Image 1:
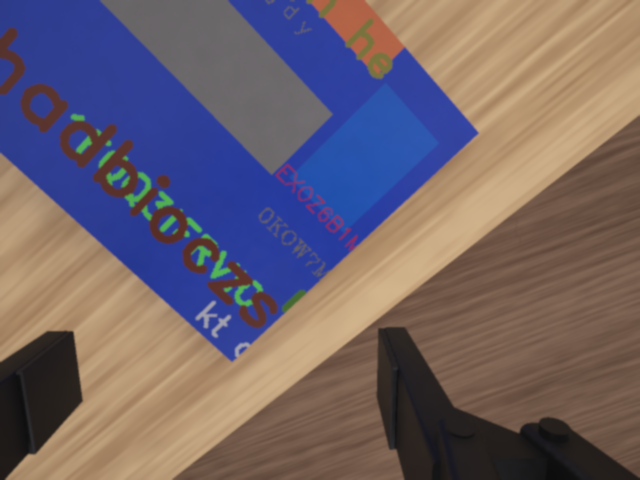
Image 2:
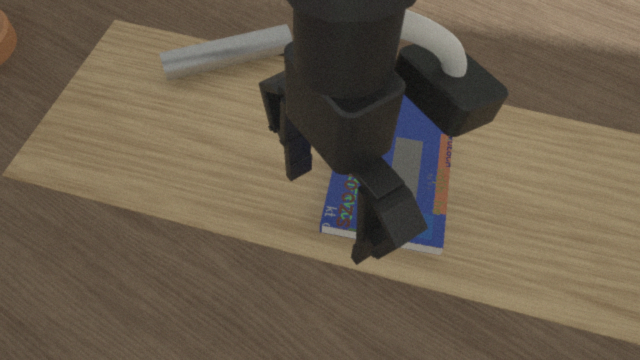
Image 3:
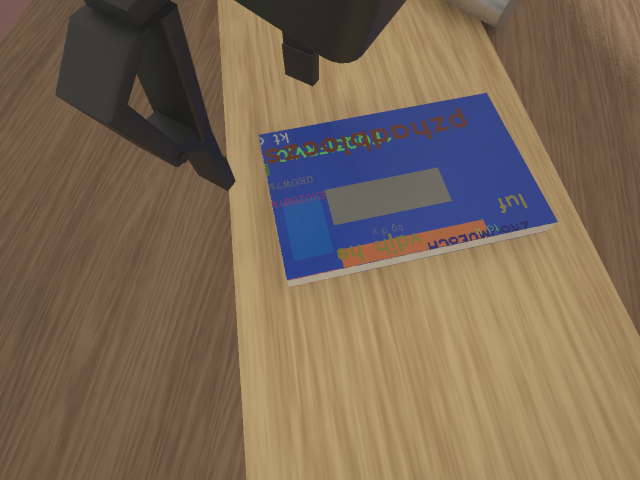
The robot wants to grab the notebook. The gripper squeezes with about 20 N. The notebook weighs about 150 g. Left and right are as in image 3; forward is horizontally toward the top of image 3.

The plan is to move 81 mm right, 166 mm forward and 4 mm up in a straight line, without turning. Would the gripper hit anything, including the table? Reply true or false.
false
